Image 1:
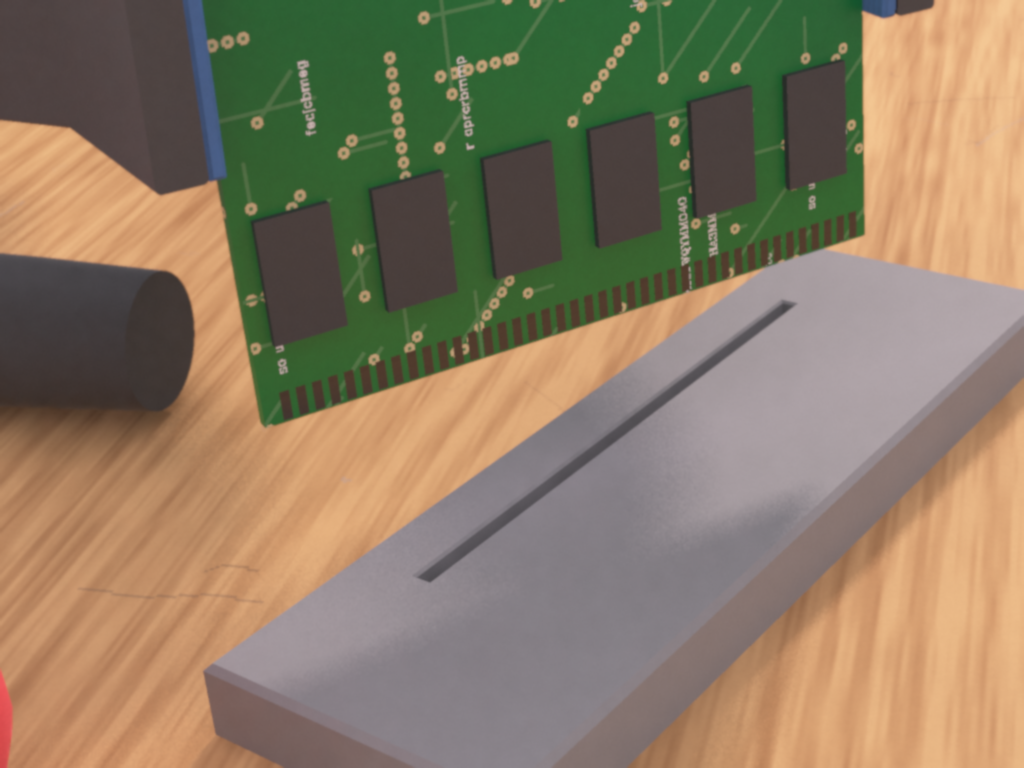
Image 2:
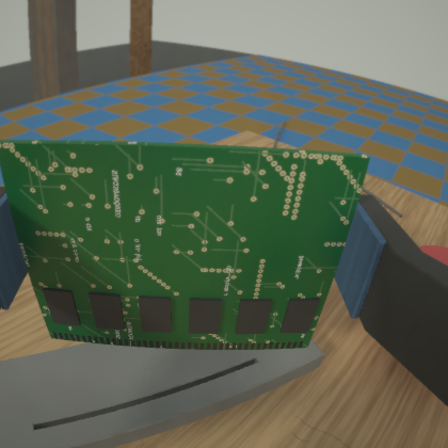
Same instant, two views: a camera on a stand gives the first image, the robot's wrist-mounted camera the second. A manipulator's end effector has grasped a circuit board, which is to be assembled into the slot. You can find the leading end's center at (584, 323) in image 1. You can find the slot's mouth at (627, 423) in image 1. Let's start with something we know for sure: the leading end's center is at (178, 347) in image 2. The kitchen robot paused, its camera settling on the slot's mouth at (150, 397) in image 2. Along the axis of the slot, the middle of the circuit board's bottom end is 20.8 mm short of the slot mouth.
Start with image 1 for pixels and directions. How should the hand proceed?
Twist the circuit board 24.0° counterclockwise, as seen from its top. Shift the circuit board 4.7 mm right and 11.6 mm farther from the camera. Then push it straight in.

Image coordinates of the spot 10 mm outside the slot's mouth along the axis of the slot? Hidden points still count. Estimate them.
(623, 356)

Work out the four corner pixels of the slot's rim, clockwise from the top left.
(424, 569), (777, 304), (789, 307), (438, 574)

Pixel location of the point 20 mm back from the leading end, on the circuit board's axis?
(570, 170)

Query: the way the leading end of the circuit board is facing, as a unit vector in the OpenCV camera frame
[0.10, 0.89, 0.45]

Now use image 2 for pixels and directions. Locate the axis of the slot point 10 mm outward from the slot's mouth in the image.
(148, 383)

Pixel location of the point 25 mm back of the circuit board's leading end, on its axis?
(178, 294)

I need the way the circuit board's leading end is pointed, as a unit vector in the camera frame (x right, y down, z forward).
[-0.07, 0.86, 0.51]

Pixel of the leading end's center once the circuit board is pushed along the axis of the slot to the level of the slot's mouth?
(179, 380)

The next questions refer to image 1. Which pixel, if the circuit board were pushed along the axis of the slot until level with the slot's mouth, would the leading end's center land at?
(594, 469)
